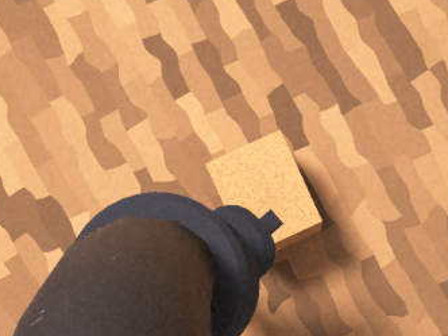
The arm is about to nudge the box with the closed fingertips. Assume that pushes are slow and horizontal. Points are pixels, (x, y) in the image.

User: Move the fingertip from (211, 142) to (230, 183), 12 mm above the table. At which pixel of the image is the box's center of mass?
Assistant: (267, 199)

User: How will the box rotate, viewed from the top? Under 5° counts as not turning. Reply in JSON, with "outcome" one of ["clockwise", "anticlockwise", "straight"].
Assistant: {"outcome": "anticlockwise"}
